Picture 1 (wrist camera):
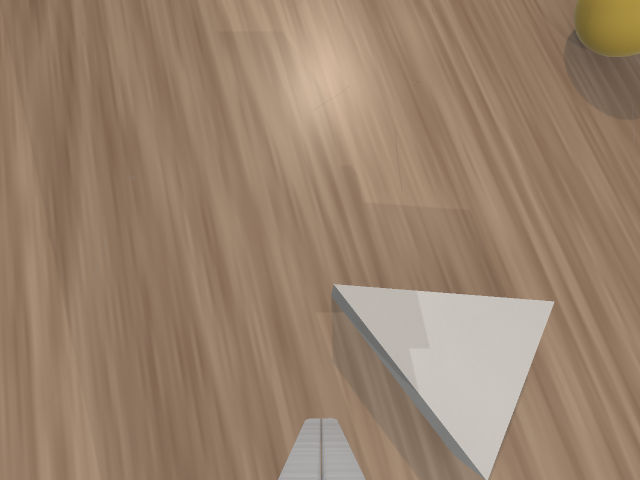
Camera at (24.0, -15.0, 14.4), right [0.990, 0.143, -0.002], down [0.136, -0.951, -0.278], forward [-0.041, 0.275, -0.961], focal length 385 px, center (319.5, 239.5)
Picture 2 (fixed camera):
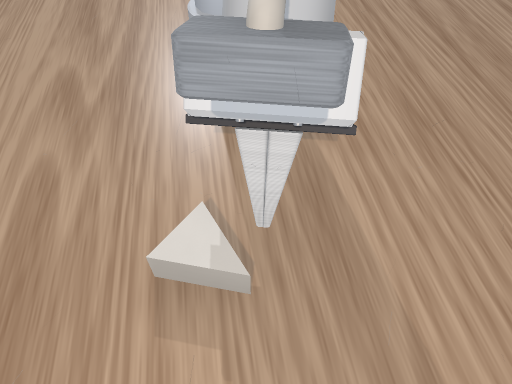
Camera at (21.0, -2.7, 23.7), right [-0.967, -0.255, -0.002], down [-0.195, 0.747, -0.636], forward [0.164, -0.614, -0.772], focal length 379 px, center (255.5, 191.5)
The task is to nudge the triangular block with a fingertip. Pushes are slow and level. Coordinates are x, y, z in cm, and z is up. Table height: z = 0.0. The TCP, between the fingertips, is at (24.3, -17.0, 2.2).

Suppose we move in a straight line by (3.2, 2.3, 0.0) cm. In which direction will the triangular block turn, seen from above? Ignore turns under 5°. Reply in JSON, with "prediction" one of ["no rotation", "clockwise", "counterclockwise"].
{"prediction": "no rotation"}

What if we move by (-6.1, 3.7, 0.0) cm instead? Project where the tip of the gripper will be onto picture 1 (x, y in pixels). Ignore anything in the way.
(148, 270)

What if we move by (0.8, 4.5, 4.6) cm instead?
(390, 235)
